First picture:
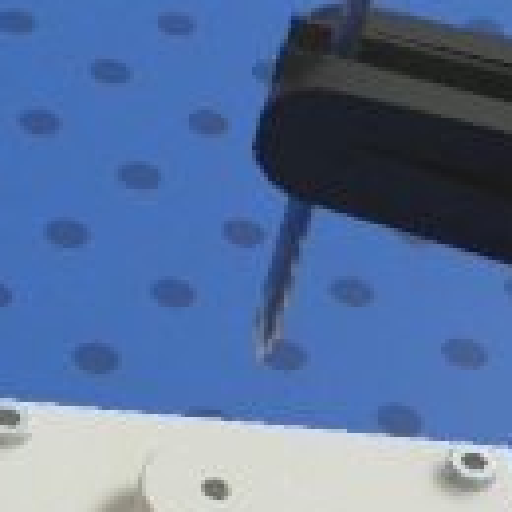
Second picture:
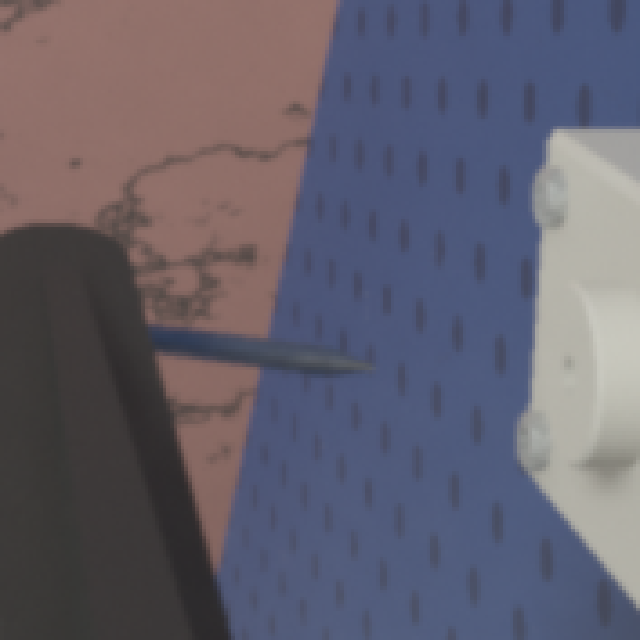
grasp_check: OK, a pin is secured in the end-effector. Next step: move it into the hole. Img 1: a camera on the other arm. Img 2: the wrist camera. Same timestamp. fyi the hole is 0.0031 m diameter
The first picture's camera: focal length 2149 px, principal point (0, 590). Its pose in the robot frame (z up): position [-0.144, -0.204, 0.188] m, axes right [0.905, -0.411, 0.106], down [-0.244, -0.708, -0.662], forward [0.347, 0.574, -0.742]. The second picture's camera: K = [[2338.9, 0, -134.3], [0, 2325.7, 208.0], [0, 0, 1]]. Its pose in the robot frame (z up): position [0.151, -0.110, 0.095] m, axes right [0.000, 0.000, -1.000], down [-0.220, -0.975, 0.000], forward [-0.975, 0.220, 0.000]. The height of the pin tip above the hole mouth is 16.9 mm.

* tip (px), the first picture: (257, 360)
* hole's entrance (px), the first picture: (215, 489)
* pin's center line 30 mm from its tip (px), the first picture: (335, 76)
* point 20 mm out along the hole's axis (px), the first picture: (254, 342)
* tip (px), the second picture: (373, 367)
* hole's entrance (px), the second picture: (569, 375)
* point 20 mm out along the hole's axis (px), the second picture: (333, 375)
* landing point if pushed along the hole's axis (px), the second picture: (573, 367)
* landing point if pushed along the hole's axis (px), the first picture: (225, 483)

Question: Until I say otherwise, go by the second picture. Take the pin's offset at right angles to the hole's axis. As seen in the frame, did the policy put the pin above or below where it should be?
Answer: Above

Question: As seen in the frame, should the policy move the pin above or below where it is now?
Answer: Below

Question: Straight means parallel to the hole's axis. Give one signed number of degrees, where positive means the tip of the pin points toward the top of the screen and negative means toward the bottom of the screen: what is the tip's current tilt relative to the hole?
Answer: -7

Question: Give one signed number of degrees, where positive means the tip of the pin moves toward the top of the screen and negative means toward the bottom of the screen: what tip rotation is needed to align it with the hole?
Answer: 7

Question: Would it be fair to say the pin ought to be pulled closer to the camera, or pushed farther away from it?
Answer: pushed

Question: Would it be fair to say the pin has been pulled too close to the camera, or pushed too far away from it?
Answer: pulled
